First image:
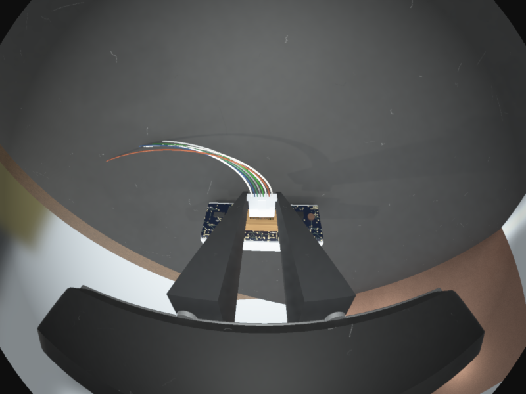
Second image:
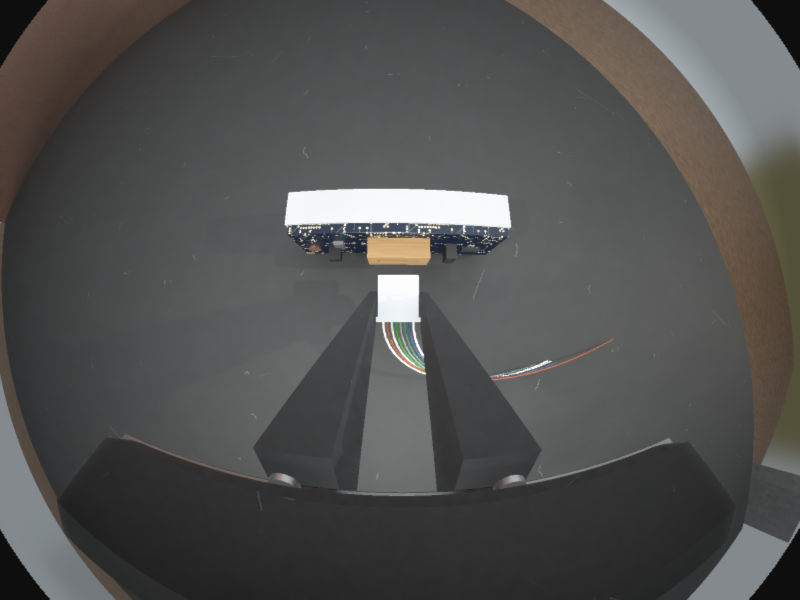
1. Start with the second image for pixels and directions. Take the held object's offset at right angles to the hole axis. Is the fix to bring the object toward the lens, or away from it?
Away from the lens, 3.1 mm.
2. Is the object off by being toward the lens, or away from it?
Toward the lens, 3.1 mm.
